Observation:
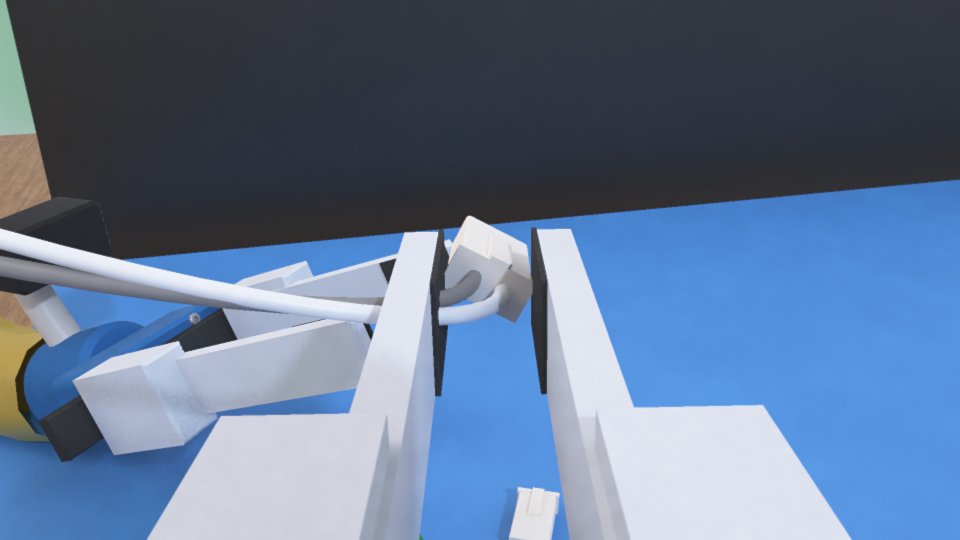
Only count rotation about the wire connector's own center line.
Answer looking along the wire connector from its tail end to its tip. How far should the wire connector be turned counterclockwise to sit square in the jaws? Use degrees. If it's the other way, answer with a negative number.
29

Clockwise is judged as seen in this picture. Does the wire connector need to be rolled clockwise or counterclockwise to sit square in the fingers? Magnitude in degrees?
counterclockwise, 29 degrees
